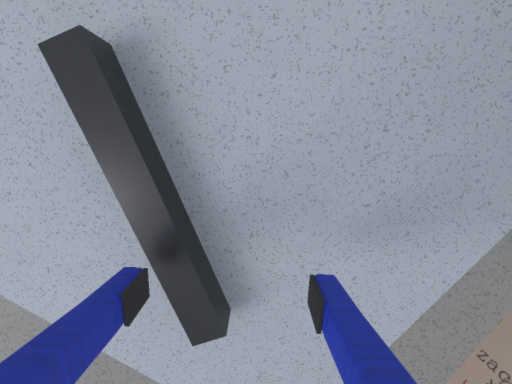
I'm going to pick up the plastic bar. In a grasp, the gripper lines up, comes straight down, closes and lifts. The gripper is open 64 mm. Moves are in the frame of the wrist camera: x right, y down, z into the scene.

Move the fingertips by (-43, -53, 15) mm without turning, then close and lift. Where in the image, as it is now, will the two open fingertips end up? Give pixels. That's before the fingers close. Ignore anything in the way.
(71, 157) and (209, 162)

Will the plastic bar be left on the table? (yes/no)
no

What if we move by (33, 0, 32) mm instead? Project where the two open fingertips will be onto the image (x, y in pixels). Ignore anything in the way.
(238, 259) and (357, 263)

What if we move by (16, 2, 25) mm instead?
(202, 266) and (328, 271)
